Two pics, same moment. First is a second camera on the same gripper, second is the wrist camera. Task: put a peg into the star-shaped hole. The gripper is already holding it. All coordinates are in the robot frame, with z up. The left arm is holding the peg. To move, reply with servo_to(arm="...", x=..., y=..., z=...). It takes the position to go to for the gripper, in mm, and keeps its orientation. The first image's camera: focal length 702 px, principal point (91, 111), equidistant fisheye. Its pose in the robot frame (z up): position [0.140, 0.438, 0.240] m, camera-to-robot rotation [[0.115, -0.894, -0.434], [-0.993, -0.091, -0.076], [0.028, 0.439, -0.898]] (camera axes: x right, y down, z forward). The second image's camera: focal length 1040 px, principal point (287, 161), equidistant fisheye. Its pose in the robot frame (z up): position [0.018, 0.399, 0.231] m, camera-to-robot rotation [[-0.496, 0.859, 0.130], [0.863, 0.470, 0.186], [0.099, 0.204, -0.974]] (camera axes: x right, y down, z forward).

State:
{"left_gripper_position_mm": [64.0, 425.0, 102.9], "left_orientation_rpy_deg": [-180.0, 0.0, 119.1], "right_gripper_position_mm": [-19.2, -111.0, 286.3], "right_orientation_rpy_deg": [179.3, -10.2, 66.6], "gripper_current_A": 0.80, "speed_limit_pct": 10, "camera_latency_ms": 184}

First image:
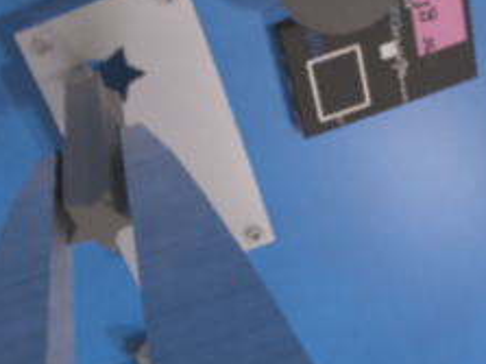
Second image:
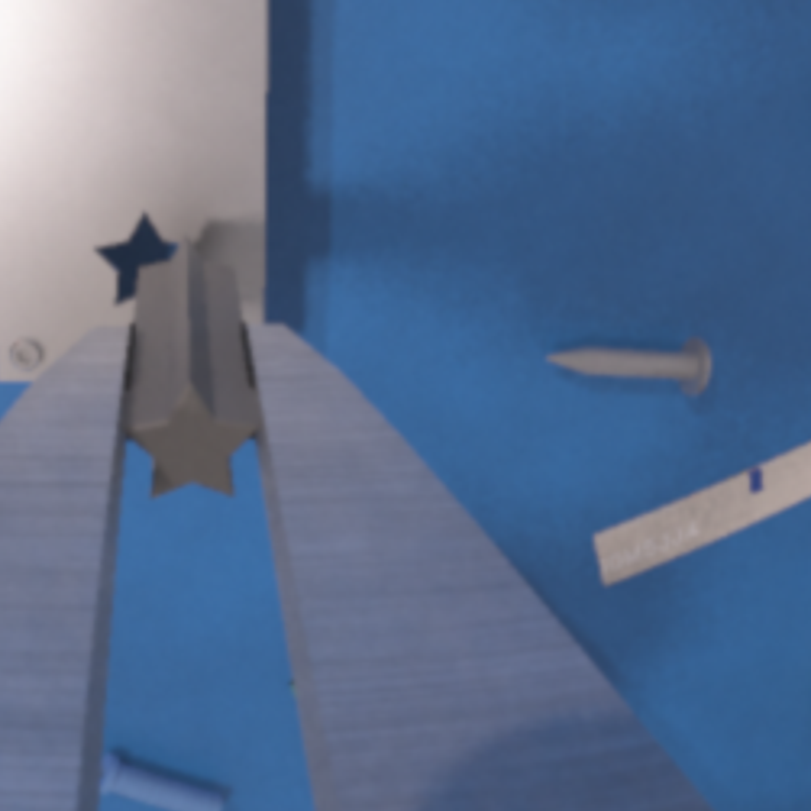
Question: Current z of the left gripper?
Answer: 102.9
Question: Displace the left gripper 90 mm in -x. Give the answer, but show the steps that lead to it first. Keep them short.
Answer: Now at [64.0, 425.0, 102.9]
Move by [-90.0, 0.0, 0.0]
x: 64.0 - 90.0 = -26.0
y: 425.0 + 0.0 = 425.0
z: 102.9 + 0.0 = 102.9
Final answer: servo_to(arm="left", x=-26.0, y=425.0, z=102.9)
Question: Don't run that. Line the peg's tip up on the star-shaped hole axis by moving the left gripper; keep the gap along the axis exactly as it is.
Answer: servo_to(arm="left", x=67.0, y=418.9, z=102.9)
